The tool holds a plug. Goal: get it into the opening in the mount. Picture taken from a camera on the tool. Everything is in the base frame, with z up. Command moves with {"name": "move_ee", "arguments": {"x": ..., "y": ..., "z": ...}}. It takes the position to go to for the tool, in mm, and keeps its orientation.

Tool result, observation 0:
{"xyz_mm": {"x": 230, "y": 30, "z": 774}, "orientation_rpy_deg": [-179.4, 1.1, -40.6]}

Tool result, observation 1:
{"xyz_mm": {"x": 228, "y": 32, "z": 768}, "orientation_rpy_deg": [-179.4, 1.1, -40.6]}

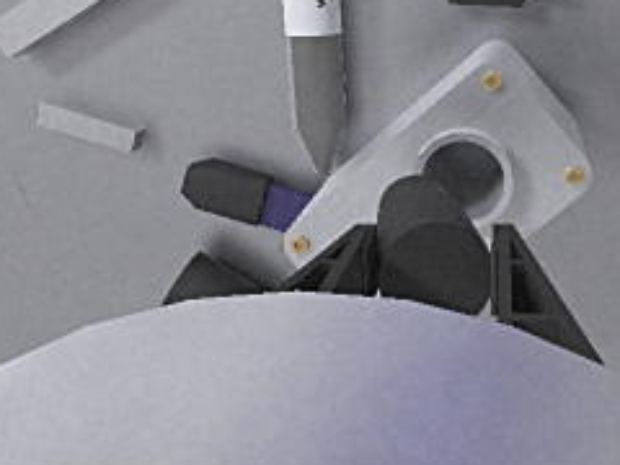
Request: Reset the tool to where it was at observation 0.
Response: {"name": "move_ee", "arguments": {"x": 230, "y": 30, "z": 774}}
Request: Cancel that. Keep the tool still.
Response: {"name": "move_ee", "arguments": {"x": 228, "y": 32, "z": 768}}
